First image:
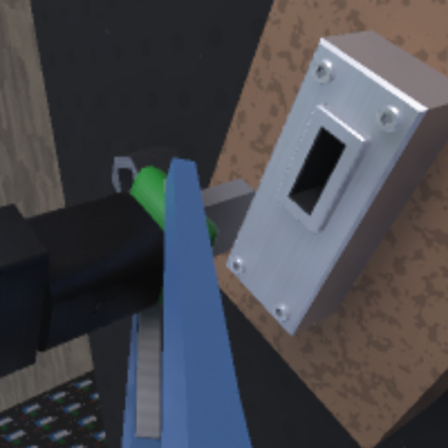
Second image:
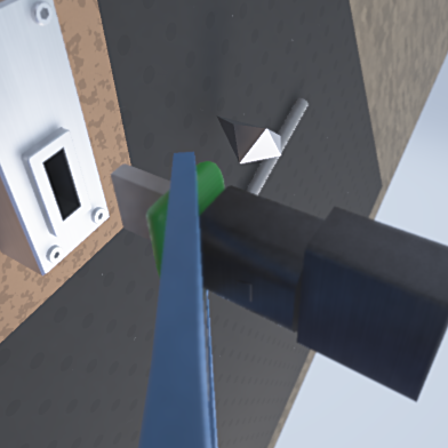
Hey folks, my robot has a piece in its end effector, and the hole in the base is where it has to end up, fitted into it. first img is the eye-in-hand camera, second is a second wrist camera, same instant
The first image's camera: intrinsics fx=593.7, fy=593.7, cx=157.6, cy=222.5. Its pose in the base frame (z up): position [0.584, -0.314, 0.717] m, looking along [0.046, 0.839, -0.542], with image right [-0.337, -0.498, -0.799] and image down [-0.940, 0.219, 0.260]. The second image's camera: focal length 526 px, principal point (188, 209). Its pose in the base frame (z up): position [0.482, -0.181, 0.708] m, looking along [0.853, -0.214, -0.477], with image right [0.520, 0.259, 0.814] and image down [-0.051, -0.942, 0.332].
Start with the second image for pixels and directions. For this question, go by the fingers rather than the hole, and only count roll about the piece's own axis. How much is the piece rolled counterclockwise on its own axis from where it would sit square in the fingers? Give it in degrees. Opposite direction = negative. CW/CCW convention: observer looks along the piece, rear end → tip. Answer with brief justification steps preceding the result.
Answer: Across its tip, its midline runs from (116, 201) to (128, 191)
Square in the fingers, that would run from (116, 201) to (128, 191)
So it's rolled about 0°
=> 0
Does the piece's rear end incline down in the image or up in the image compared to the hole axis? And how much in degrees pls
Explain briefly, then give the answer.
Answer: Tip at (122, 196)
50 mm back along its center line: (305, 274)
If it were straight, that would be at (305, 273)
The difference has a component of 0.5 px down in the image
At about 4.85 px/mm, that's 0.5 / 4.85 = 0.1 mm
Its rear end leans asin(0.1 / 50) = 0° that way
=> 0 degrees
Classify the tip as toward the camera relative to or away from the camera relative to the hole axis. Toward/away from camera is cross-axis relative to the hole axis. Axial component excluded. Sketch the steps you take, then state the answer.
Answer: The second image: tip at (122, 196), hole at (63, 185)
The first image: tip at (237, 215), hole at (315, 172)
Let g be the gap along the axis, d the offset away from the second image's camera, and s the offset downward in the second image
s ≈ -3.7 mm
In the second image it looks 14.3 mm out along the axis: 0.75 g + 0.67 d + 0.01 s = 14.3
In the first image it looks 3.6 mm across the axis (down is positive): -0.97 d + 0.24 s = 3.6
Solving: g = 23.2 mm, d = -4.6 mm
=> toward
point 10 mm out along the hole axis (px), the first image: (287, 181)
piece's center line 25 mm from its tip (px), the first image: (147, 246)
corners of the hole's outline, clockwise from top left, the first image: (321, 128), (344, 146), (309, 213), (289, 196)
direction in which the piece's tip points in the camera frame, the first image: [0.80, -0.26, 0.54]
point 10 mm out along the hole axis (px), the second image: (89, 197)
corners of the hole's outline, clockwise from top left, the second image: (43, 162), (63, 148), (80, 206), (63, 220)
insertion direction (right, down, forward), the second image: [-0.81, -0.33, 0.48]
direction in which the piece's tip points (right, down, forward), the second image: [-0.81, -0.33, 0.47]
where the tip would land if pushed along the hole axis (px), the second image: (57, 169)
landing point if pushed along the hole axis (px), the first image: (306, 191)
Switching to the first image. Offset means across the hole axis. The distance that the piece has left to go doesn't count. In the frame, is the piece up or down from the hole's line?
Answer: It's down from the line in the frame.
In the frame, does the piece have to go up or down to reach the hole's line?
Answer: It has to go up in the frame.
